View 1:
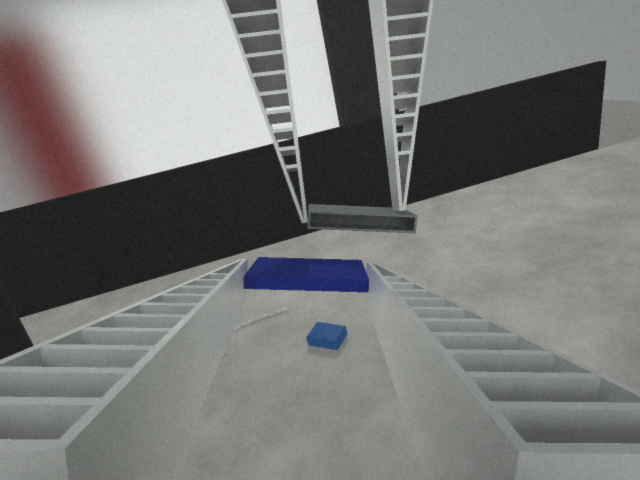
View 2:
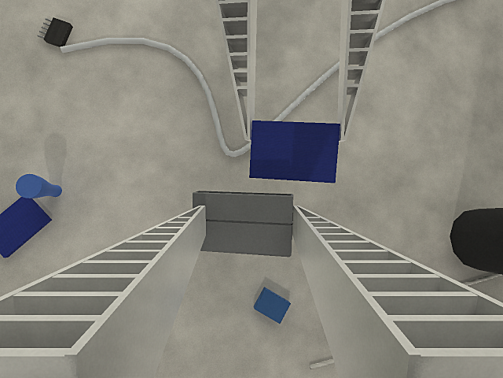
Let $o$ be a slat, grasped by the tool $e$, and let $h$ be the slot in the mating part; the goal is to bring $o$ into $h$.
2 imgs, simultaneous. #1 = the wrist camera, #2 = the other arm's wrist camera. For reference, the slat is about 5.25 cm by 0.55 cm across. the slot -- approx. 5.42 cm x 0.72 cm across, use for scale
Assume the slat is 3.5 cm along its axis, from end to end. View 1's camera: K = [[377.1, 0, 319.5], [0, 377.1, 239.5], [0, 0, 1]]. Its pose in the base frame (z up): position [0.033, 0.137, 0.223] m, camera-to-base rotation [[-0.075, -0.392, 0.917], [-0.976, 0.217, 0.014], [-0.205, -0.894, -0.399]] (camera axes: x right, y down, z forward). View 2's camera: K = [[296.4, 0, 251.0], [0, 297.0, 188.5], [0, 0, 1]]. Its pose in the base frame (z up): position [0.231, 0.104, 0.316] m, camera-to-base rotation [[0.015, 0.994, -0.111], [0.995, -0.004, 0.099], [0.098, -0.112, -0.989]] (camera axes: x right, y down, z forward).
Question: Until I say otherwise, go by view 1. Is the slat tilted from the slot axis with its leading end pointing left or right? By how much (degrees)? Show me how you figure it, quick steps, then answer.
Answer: Leading end at (309, 263)
30 mm back along its center line: (306, 280)
If it were straight, that would be at (309, 281)
The difference has a component of 2.7 px left
At about 2.32 px/mm, that's 2.7 / 2.32 = 1.2 mm
Its back end leans asin(1.2 / 30) = 2° that way, so its leading end points right
Answer: right, 2°
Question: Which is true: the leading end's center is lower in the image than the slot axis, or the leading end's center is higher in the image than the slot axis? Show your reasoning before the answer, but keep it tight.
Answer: Leading end at (309, 263), slot at (362, 222)
Gap along the axis ≈ 6.6 mm
Pushed straight in, it lands at (309, 260)
Its miss has a component of 38.0 px down in the image
Scale that way ≈ 1.88 px/mm
Offset = 38.0 / 1.88 = 20.2 mm
Answer: lower
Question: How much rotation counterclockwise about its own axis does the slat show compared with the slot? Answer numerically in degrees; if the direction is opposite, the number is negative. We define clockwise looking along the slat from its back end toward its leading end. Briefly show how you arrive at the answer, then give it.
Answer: Across its leading end, its midline runs from (258, 262) to (361, 264)
Matched to the slot, that would run from (258, 260) to (361, 266)
So it's rolled about 1° counterclockwise
Answer: 1
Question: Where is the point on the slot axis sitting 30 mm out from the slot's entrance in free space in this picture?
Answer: (371, 232)
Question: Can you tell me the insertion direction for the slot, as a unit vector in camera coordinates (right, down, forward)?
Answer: [-0.02, -0.19, 0.98]
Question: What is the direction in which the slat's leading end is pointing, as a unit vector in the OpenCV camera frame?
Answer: [0.02, -0.19, 0.98]
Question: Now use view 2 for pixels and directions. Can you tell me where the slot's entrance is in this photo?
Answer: (243, 193)
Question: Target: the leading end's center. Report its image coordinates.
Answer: (291, 180)
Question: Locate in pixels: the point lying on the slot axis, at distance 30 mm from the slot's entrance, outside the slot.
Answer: (243, 139)
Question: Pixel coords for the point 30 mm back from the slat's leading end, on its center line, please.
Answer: (294, 131)
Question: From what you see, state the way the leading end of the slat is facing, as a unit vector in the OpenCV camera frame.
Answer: [-0.05, 0.99, 0.11]
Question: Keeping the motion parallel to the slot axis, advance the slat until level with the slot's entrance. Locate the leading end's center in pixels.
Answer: (291, 190)
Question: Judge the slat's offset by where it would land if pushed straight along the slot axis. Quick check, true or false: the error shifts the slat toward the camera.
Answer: False
